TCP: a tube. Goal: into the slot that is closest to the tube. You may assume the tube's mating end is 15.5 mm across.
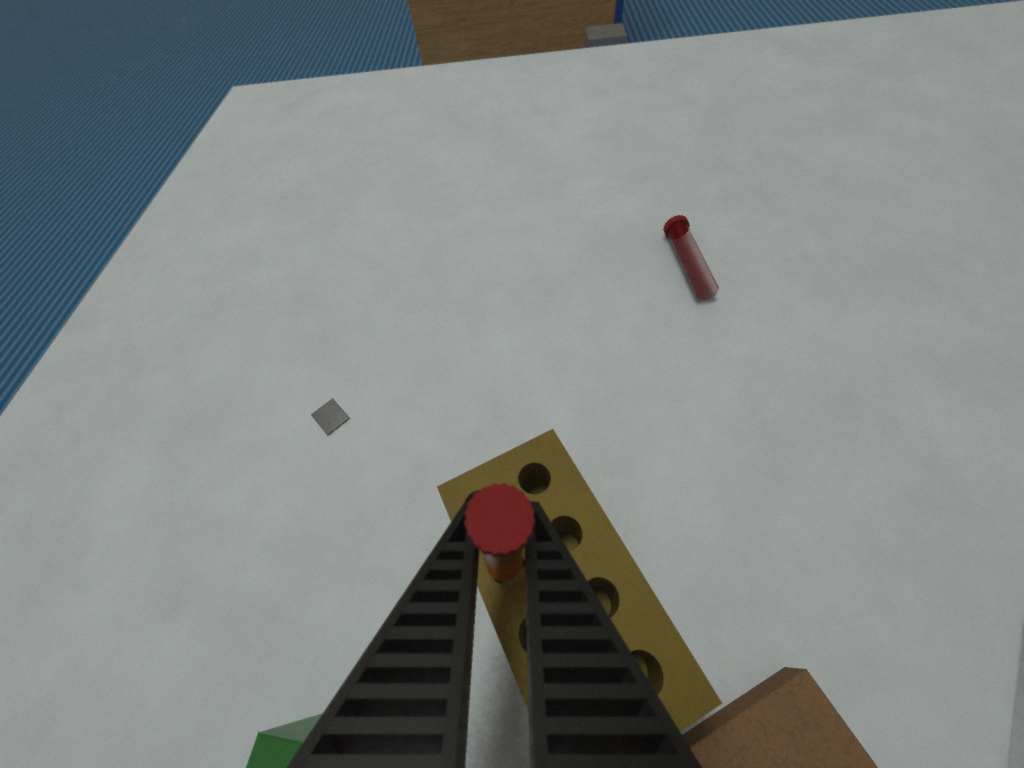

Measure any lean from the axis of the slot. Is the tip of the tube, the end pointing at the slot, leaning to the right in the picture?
No
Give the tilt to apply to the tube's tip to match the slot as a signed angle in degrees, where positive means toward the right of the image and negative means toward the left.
+5°
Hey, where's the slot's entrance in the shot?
[506, 565]
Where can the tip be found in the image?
[503, 562]
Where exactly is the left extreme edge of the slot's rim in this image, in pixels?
[488, 565]
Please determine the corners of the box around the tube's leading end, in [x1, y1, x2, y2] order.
[487, 545, 520, 579]
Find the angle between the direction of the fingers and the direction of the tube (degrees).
66°
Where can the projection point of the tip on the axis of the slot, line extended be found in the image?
[504, 561]
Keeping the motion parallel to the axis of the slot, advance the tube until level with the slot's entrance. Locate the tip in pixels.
[506, 565]
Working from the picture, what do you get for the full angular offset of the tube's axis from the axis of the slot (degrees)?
5°
